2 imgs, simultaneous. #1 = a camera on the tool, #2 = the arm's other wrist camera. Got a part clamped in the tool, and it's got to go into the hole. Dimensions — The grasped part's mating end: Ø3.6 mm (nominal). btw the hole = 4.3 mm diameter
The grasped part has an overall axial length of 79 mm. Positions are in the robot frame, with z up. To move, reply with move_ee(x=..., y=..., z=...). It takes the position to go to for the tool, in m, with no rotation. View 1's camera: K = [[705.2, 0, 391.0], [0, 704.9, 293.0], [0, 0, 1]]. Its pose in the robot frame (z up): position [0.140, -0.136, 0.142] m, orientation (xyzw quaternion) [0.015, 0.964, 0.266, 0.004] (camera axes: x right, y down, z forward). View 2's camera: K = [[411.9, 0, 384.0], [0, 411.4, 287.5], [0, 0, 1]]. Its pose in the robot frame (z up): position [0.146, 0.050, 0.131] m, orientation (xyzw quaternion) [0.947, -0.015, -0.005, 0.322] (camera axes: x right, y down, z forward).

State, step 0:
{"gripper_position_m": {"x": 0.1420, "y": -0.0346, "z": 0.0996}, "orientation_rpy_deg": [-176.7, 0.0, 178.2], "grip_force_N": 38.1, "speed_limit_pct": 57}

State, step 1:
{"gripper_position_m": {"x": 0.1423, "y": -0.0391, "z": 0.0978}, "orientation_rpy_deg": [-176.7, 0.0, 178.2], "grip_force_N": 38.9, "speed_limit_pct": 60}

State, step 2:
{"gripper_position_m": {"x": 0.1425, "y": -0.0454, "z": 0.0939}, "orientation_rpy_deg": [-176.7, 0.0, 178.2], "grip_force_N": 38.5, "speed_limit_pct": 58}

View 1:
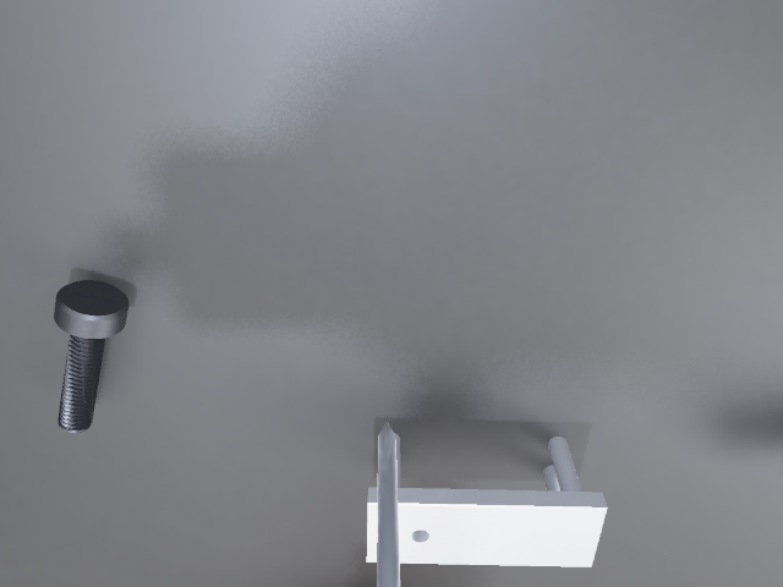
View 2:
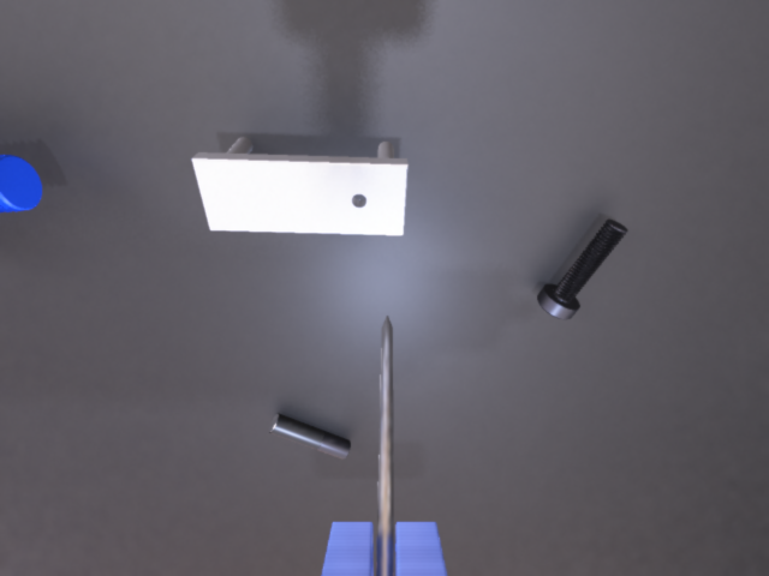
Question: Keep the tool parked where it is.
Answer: move_ee(x=0.1425, y=-0.0454, z=0.0939)
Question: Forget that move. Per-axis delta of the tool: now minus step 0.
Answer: {"x": 0.0005, "y": -0.0108, "z": -0.0057}
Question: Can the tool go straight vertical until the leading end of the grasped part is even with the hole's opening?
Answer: move_ee(x=0.1425, y=-0.0454, z=0.0903)
